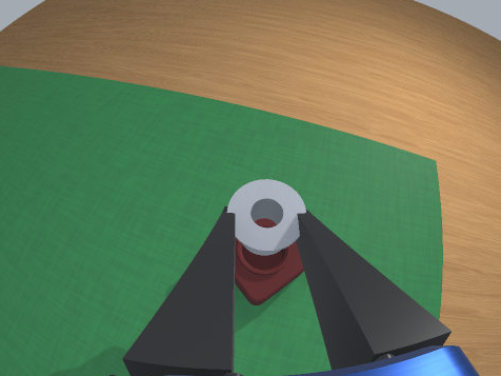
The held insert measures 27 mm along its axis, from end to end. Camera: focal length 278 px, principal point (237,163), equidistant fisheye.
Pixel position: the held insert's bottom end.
(264,231)
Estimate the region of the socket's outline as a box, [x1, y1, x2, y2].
[242, 228, 285, 269]
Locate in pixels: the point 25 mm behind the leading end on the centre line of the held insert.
(266,214)
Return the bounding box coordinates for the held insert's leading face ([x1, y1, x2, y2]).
[238, 208, 289, 255]
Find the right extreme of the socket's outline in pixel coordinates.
(285,252)
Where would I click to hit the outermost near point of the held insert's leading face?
(258,254)
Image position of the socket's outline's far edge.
(268,228)
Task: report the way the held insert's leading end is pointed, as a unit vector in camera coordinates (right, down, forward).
[0.03, 0.59, 0.81]
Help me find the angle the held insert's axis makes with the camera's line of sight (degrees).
23°
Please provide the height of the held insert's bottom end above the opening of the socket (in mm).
36 mm
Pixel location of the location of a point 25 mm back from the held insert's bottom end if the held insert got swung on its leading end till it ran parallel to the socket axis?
(268,214)
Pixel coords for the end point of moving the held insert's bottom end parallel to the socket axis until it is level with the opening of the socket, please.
(260,248)
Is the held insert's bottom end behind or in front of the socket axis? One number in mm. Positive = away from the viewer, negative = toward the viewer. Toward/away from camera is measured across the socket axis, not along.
-1
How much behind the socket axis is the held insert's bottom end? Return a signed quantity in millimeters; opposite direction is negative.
-1
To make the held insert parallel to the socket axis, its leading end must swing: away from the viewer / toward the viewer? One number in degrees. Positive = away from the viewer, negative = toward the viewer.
-1
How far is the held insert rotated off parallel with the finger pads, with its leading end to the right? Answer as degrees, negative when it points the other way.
+2
